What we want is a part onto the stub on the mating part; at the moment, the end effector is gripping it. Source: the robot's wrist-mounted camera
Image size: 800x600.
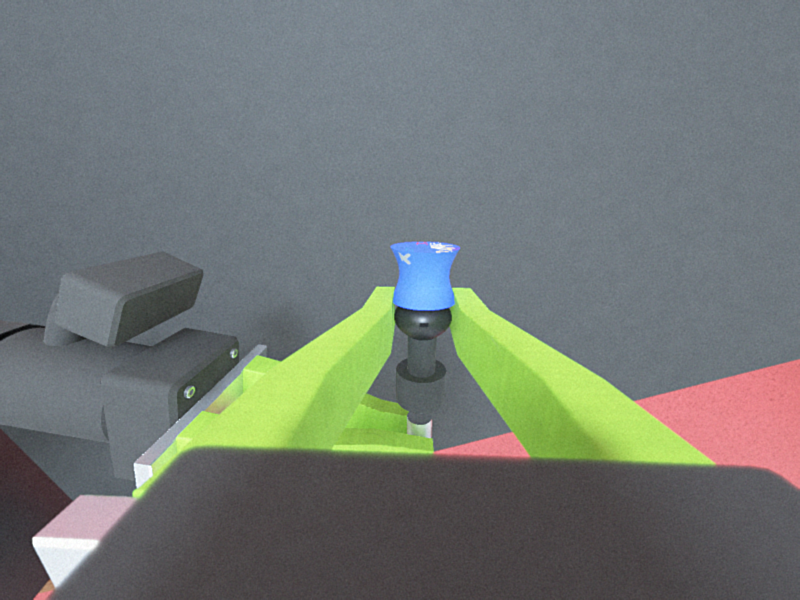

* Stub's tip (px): [419, 416]
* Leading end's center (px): [420, 398]
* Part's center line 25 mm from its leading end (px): [421, 350]
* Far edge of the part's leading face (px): [420, 384]
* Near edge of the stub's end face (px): [419, 425]
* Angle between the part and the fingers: 90 degrees
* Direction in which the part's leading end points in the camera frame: [-0.01, 0.95, 0.32]
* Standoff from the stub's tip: 10.4 mm
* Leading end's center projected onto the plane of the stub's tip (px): [419, 416]
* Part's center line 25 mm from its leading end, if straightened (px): [421, 350]
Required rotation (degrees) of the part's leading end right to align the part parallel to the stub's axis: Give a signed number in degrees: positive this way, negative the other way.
0
